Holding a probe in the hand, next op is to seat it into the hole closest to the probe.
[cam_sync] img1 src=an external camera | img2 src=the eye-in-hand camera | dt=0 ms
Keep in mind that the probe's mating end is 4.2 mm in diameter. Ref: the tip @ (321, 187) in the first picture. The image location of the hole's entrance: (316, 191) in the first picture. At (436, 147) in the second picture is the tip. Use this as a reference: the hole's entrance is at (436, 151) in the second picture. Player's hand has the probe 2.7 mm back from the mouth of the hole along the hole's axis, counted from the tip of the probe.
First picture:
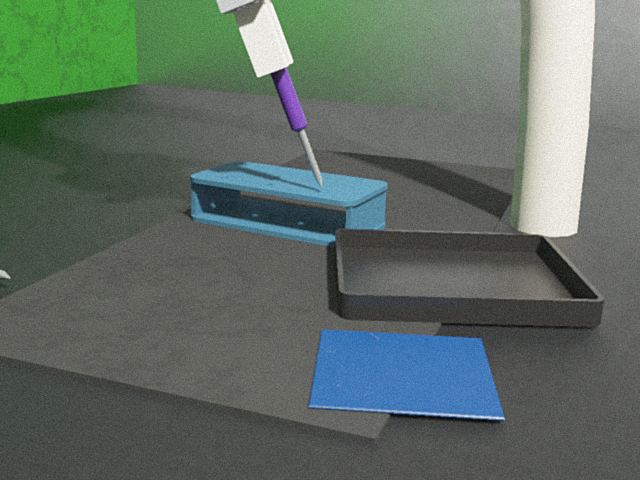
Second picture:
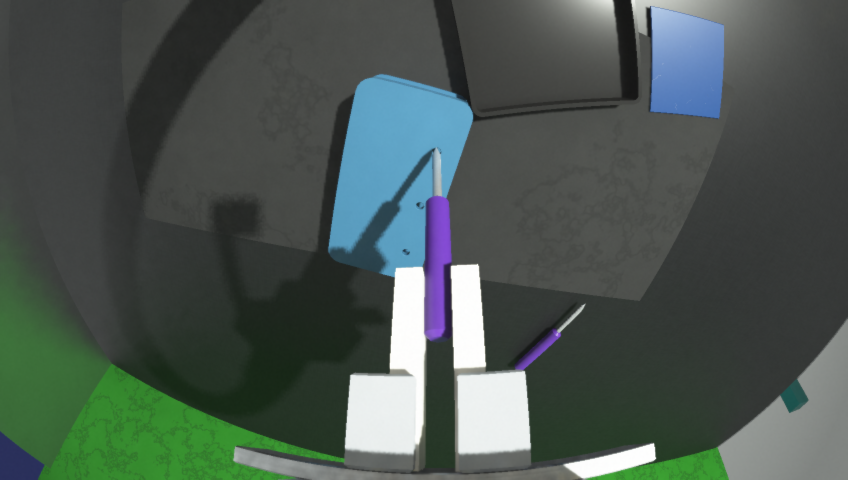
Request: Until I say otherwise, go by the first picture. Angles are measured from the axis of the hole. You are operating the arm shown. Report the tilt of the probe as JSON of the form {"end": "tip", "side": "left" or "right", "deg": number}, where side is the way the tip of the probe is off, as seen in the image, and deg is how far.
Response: {"end": "tip", "side": "right", "deg": 22}
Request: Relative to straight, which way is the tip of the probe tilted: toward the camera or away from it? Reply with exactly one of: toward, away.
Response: toward
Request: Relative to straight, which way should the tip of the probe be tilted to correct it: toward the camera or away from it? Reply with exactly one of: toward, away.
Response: away
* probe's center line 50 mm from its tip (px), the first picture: (292, 109)
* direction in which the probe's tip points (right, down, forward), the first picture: [0.34, 0.90, 0.25]
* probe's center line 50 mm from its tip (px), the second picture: (437, 223)
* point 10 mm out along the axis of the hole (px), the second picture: (435, 157)
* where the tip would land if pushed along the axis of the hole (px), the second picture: (436, 146)
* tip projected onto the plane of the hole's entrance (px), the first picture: (321, 191)
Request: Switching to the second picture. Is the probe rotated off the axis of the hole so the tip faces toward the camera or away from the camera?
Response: toward
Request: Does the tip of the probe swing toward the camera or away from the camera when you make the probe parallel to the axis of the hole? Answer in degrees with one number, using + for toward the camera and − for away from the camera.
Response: -22
